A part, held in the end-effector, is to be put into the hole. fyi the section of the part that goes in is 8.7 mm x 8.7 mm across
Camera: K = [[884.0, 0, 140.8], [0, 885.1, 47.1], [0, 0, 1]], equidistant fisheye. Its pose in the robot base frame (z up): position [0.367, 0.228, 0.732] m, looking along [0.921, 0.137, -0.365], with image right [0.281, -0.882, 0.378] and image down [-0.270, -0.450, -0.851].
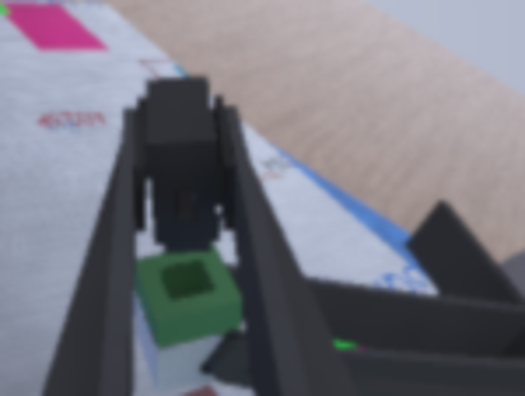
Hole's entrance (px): [186, 279]
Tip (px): [186, 238]
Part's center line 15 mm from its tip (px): [182, 171]
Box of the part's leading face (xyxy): [163, 223, 210, 254]
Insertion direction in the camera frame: [0.03, 0.85, 0.52]
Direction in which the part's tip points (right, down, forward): [0.08, 0.89, 0.44]
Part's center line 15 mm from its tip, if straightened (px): [187, 176]
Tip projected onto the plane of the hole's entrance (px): [186, 279]

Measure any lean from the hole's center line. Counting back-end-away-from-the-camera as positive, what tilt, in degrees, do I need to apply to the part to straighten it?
-4.9 degrees

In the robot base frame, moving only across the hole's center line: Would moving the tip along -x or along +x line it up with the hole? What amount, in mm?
0.0 mm

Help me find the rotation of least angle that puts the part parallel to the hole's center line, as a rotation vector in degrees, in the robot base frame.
[4, -3, 2]

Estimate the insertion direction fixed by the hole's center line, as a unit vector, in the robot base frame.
[0.26, -0.34, -0.91]

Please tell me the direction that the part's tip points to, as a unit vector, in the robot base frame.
[0.19, -0.41, -0.89]
